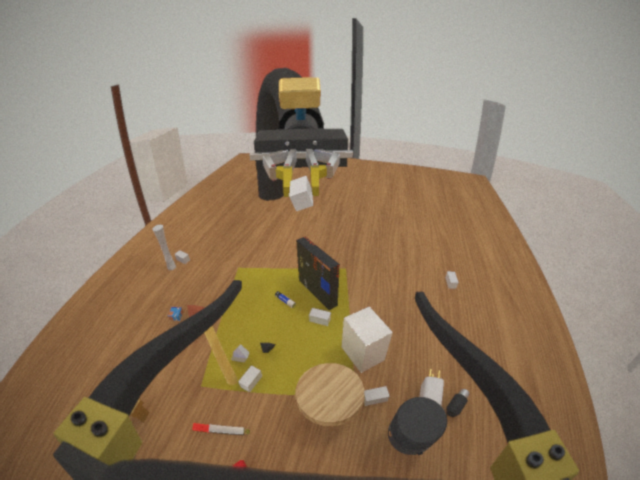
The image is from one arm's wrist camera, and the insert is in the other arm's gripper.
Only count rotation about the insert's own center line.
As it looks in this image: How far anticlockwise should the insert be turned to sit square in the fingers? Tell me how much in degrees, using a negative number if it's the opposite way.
-20
